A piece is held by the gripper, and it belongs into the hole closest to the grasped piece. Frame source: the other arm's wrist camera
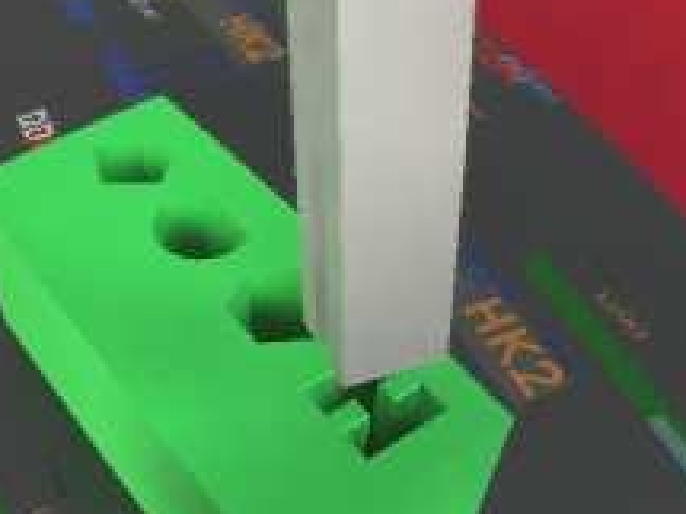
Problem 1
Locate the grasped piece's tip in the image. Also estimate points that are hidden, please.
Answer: (373, 343)
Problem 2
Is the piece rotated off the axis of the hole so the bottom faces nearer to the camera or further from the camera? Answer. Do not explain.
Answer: nearer
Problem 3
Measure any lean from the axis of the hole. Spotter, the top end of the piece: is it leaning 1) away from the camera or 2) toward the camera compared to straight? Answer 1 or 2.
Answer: 1
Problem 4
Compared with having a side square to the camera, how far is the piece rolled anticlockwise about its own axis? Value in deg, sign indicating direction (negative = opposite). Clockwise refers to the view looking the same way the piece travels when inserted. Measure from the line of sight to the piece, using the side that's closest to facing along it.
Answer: 24
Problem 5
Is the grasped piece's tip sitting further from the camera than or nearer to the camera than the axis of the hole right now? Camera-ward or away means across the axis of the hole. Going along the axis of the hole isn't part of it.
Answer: nearer
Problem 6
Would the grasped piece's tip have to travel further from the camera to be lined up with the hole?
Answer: yes
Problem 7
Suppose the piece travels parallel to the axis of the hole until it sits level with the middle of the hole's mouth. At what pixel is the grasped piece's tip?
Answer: (364, 404)
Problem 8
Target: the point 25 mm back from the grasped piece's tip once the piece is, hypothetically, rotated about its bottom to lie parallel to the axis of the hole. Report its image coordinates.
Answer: (387, 247)
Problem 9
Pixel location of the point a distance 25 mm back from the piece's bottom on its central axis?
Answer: (375, 234)
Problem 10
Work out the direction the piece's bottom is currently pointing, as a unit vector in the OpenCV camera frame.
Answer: [0.05, 0.63, 0.78]
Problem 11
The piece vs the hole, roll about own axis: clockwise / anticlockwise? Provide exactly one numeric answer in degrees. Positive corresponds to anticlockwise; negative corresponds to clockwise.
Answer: -17
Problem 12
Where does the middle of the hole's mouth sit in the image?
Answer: (374, 398)
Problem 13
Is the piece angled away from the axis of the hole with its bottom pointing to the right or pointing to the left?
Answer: right
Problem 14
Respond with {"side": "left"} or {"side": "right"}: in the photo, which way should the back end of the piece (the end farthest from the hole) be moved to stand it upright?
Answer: {"side": "right"}
